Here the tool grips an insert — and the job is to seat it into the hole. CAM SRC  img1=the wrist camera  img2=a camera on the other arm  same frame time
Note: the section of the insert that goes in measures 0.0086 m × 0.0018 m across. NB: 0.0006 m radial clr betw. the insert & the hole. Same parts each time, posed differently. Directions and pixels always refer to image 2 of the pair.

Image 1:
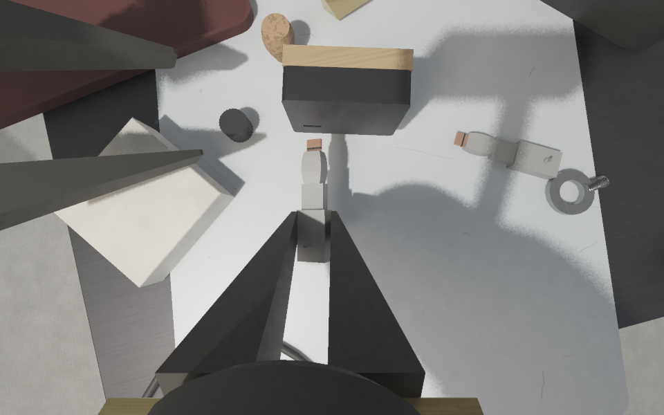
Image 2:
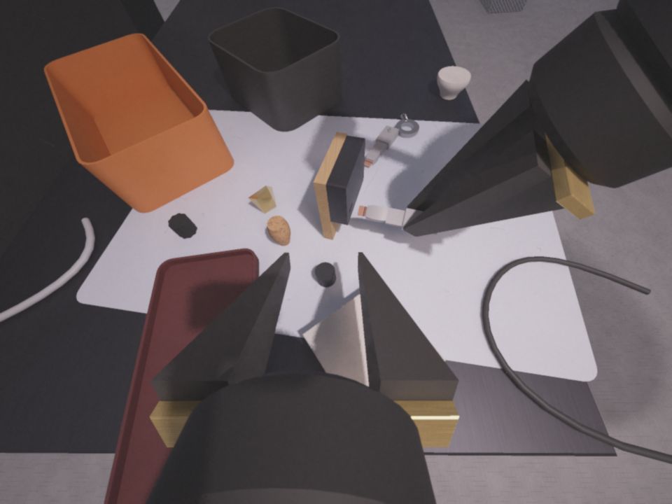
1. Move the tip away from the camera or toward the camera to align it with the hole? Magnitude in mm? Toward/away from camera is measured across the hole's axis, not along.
3.3 mm toward
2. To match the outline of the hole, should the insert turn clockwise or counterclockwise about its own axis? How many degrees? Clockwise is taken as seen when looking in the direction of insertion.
23.5 degrees clockwise
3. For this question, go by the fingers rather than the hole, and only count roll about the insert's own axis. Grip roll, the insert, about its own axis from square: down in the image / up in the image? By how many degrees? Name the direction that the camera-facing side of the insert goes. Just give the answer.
23.5 degrees down
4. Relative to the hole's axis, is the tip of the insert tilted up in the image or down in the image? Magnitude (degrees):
0.6 degrees down

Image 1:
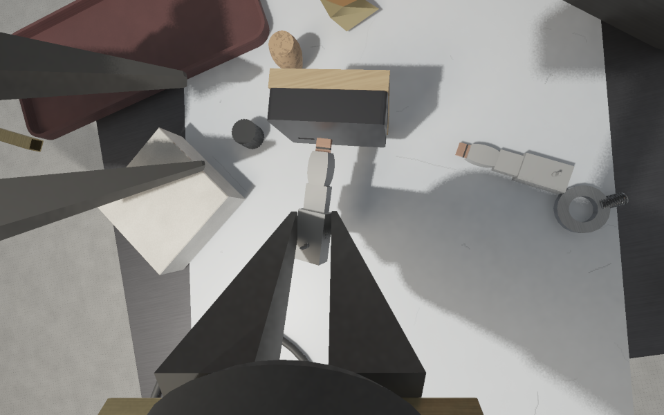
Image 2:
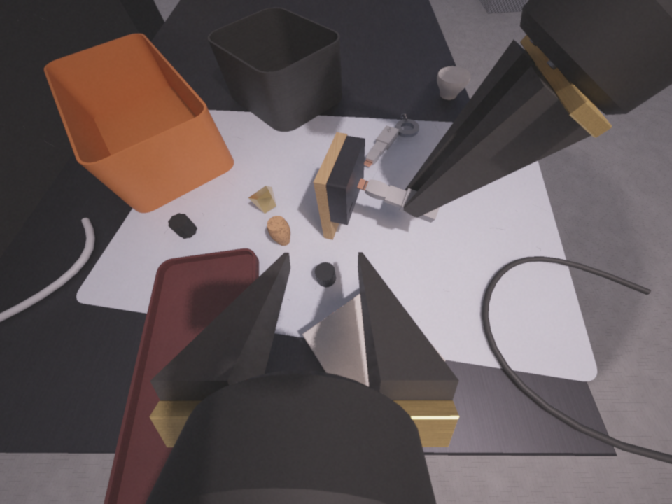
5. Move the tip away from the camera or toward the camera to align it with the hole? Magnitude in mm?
2.9 mm away
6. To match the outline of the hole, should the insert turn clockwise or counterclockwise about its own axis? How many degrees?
16.7 degrees clockwise
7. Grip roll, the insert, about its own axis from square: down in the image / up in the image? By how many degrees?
26.9 degrees down
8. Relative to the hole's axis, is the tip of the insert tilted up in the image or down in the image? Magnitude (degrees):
9.0 degrees up

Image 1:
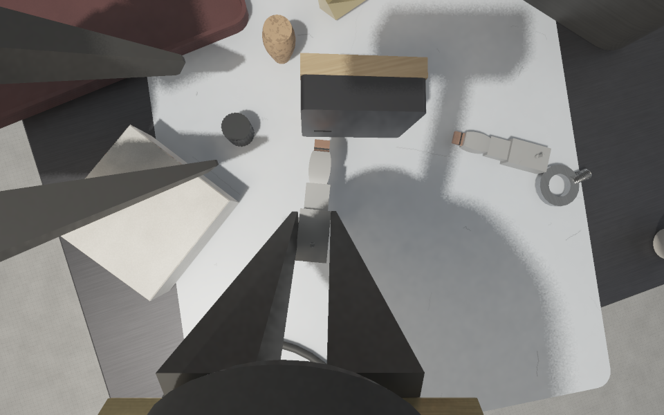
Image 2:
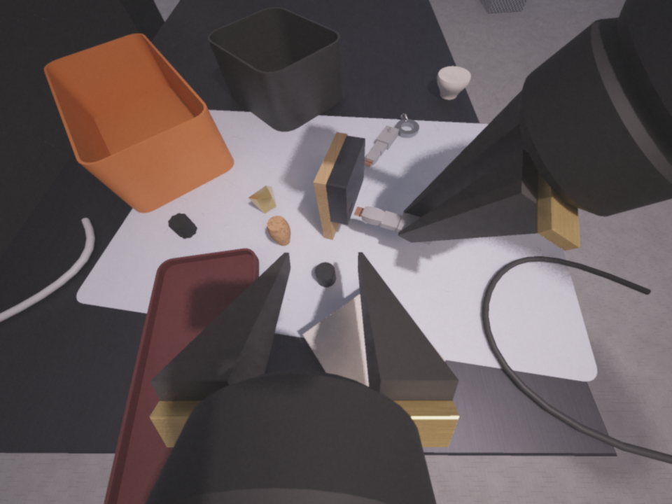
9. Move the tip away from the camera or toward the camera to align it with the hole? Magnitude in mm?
2.6 mm toward
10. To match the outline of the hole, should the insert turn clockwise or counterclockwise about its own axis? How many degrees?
3.4 degrees clockwise
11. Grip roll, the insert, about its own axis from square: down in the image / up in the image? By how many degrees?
1.7 degrees up
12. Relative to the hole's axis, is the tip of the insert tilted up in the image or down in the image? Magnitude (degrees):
4.2 degrees up

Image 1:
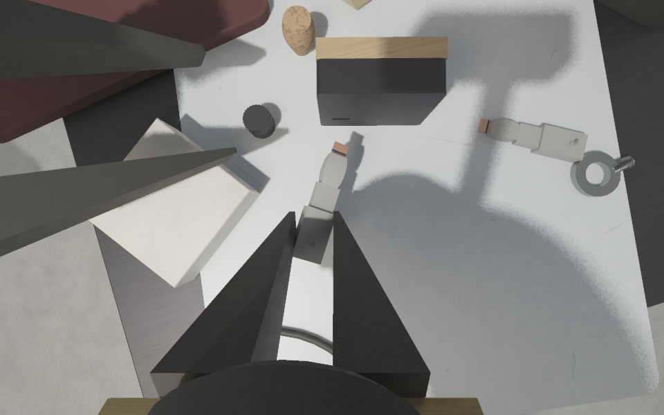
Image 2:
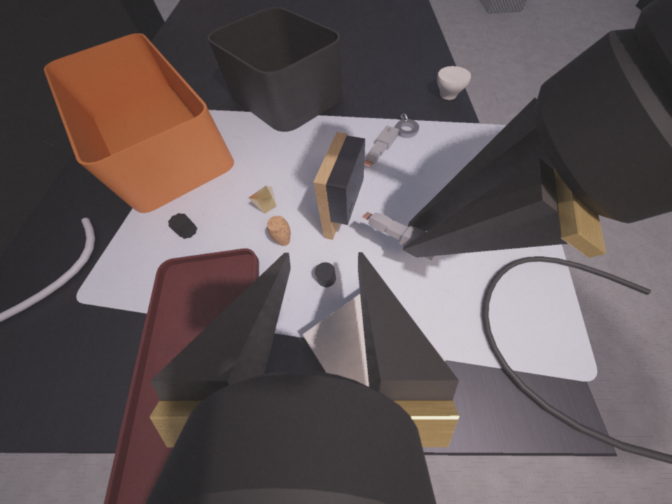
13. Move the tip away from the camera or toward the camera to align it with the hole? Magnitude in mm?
5.3 mm toward
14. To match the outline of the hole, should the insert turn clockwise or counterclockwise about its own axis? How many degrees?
18.6 degrees counterclockwise
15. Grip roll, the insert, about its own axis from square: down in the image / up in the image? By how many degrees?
19.0 degrees up
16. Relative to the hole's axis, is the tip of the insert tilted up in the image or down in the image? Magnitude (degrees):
13.2 degrees up

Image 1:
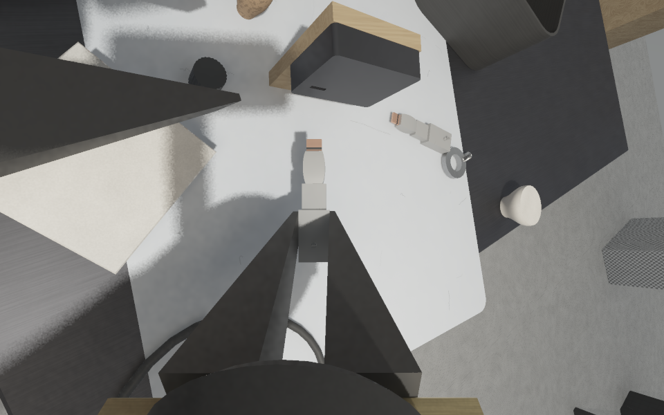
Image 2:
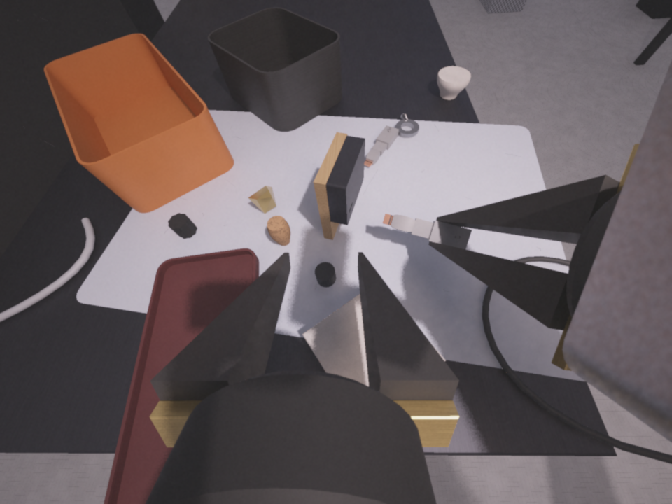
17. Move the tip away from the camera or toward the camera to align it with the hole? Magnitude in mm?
2.3 mm away
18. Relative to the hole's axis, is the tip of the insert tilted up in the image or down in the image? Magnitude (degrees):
2.8 degrees up

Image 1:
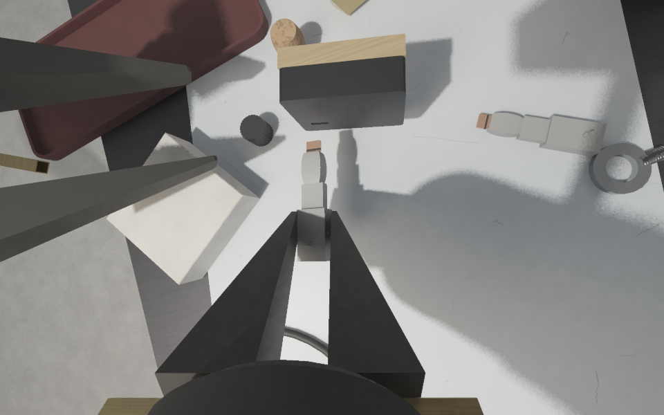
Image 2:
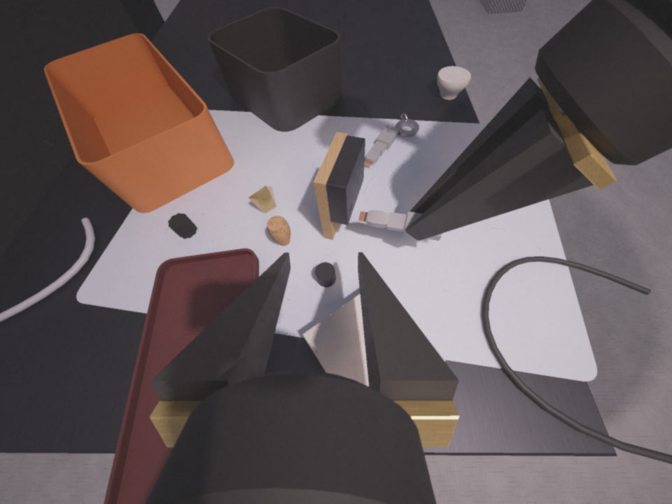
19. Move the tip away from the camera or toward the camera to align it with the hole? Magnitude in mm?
0.2 mm toward
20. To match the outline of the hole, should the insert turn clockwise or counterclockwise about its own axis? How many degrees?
12.5 degrees clockwise
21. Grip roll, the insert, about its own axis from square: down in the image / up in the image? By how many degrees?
22.8 degrees down
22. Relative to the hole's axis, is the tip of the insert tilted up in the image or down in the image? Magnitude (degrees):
3.0 degrees down
